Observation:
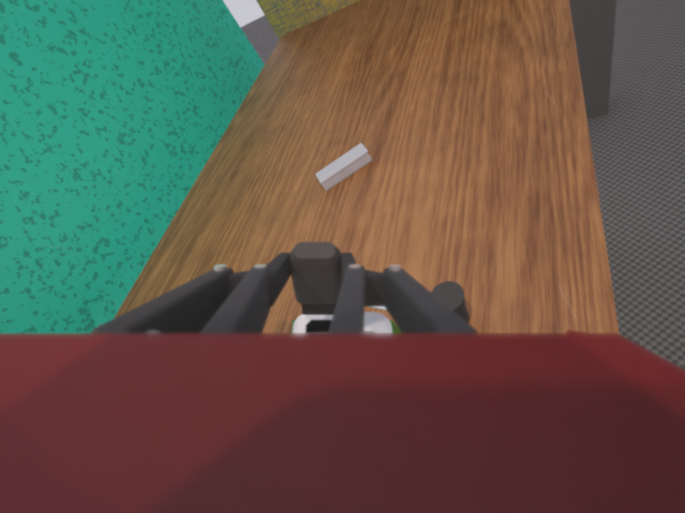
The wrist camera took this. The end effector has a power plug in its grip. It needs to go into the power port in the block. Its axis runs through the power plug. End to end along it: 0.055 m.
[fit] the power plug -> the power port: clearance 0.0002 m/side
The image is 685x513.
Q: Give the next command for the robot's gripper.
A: It's lined up and straight, so slide it straight in.
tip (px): [320, 308]
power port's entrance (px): [321, 326]
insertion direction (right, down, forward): [0.00, 0.61, 0.79]
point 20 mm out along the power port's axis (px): [320, 310]
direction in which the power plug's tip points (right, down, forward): [0.00, 0.61, 0.79]
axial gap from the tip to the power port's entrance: 22.9 mm
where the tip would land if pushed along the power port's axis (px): [321, 326]
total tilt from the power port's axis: 0 deg
